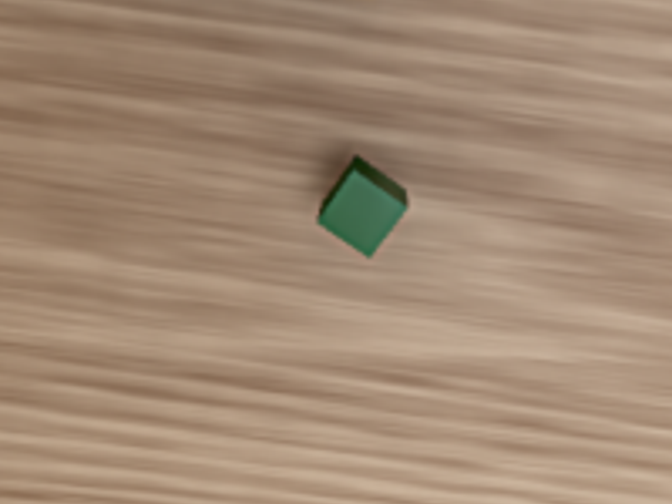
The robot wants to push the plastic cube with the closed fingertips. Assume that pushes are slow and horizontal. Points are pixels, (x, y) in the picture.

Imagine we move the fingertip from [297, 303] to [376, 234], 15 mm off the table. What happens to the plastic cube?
It slides, and turns counterclockwise by about 35° (seen from above).
